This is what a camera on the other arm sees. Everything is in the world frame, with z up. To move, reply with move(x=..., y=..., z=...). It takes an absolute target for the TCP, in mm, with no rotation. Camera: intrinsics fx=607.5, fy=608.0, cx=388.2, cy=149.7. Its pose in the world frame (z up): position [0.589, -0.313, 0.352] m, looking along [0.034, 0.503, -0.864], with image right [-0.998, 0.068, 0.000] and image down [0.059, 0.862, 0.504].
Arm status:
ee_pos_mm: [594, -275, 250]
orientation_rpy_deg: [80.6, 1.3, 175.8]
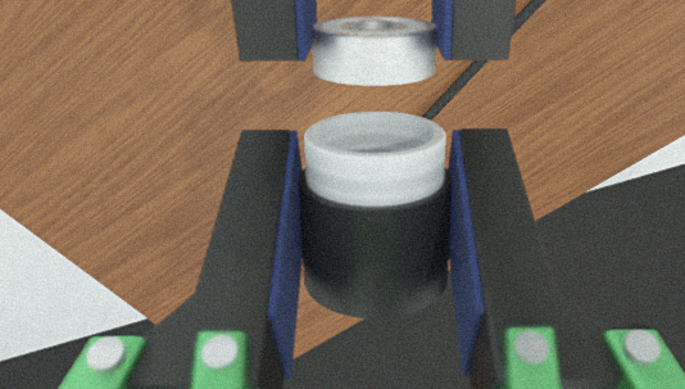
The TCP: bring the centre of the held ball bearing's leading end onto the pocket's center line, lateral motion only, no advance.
move(x=594, y=-275, z=250)
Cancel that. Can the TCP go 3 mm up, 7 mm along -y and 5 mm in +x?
move(x=599, y=-282, z=253)
